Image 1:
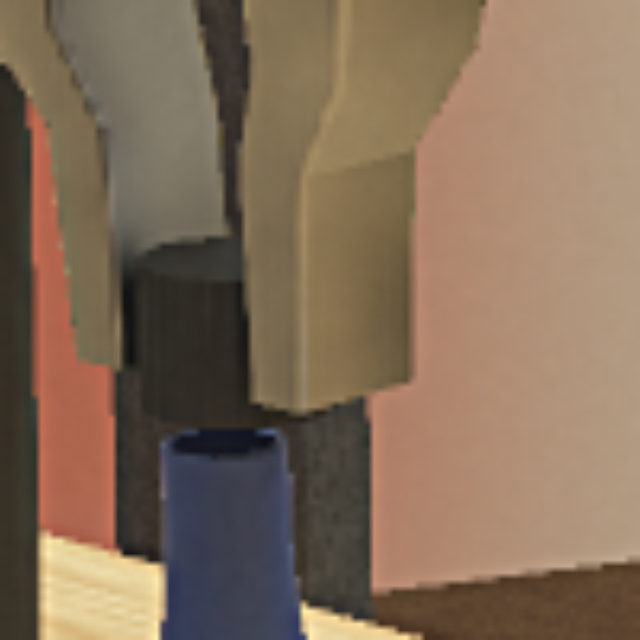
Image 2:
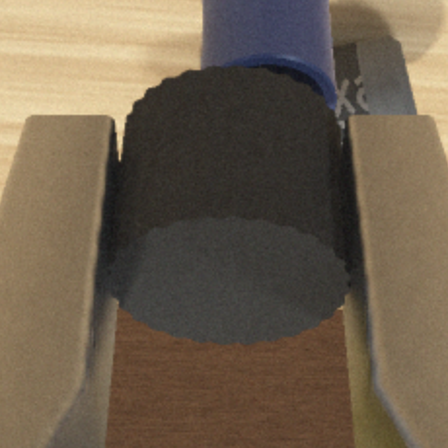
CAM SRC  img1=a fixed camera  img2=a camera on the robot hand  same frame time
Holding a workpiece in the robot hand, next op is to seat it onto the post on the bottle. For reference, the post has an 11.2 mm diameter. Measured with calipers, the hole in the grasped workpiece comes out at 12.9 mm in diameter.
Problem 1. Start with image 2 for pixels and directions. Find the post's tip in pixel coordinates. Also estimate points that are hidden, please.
(268, 102)
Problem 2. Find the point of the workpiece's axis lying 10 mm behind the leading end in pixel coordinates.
(229, 249)
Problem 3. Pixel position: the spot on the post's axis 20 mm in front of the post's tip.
(273, 329)
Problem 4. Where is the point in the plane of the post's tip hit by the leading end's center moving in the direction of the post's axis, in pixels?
(232, 98)
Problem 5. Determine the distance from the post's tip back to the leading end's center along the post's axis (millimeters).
4 mm
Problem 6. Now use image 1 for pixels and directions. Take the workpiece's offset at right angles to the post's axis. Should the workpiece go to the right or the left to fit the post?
It should go to the left.
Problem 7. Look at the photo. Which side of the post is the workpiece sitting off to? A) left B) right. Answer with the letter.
B
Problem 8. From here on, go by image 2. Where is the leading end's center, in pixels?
(232, 136)
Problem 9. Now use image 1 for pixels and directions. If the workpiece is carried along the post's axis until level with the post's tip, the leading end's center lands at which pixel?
(240, 448)
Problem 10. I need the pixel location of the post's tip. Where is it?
(223, 441)
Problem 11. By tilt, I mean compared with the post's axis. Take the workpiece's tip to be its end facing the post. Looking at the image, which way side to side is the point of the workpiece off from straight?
Left
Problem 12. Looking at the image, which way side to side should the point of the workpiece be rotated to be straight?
Right
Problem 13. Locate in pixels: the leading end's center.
(238, 404)
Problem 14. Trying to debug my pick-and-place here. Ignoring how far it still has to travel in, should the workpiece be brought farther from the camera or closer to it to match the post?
Farther
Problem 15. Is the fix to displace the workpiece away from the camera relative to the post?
Yes
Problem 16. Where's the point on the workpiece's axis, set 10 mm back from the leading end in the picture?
(236, 291)
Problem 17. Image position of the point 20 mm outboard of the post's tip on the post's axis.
(212, 217)
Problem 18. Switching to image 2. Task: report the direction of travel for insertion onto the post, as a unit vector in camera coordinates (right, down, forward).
[0.01, -0.67, 0.74]
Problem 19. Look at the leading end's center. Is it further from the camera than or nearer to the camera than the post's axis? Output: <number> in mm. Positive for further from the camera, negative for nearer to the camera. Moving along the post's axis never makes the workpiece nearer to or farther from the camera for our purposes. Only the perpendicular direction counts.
-1
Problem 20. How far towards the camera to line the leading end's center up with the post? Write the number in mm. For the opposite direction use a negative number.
-1
